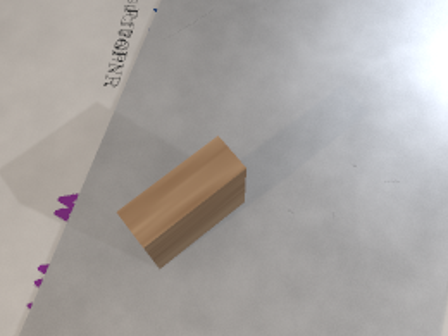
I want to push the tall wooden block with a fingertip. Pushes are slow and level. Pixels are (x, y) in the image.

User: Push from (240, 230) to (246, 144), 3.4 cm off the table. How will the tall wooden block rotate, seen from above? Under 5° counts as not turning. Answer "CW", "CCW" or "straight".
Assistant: CCW
